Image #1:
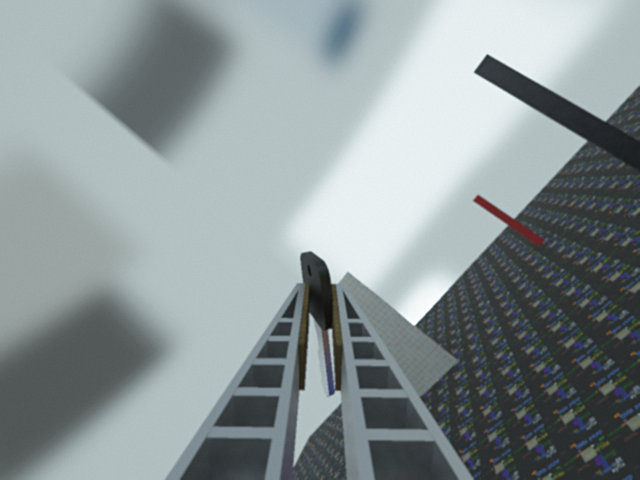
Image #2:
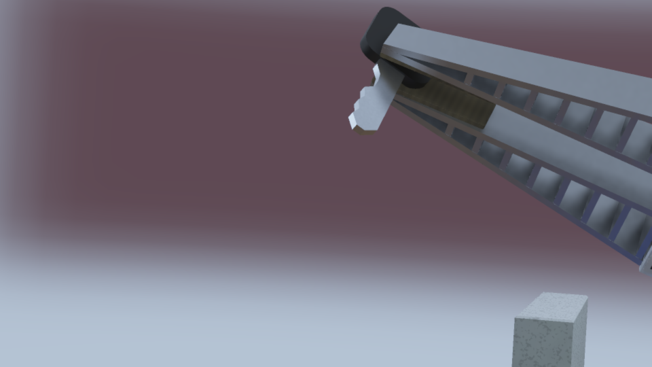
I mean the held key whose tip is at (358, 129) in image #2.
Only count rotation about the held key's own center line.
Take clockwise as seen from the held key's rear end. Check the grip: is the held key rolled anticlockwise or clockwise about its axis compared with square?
Anticlockwise
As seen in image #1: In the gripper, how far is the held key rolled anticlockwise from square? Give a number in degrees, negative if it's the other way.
+19
